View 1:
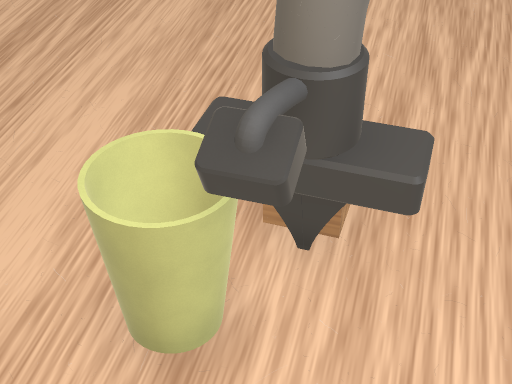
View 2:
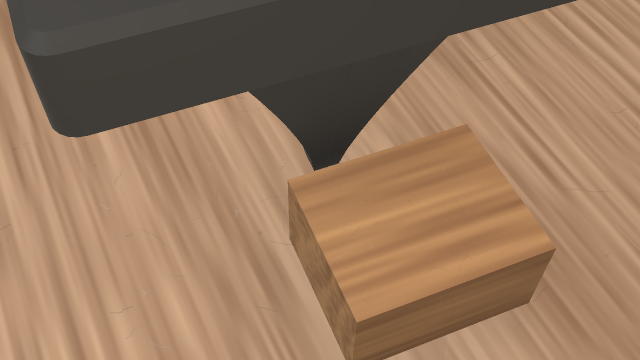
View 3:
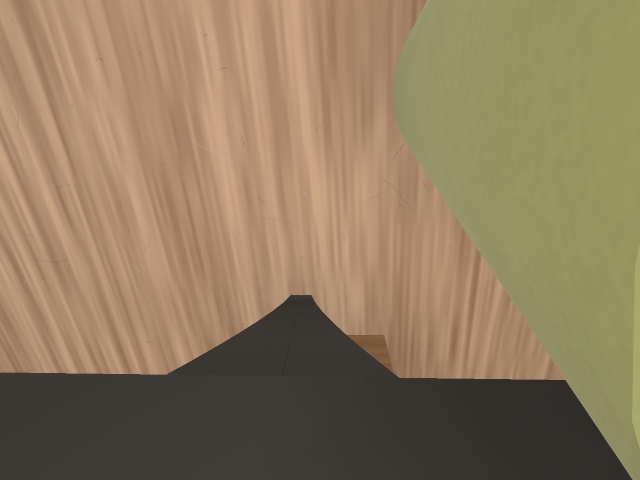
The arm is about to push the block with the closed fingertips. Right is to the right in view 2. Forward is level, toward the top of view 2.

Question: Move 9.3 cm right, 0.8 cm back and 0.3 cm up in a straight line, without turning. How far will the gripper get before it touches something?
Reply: About 2.8 cm
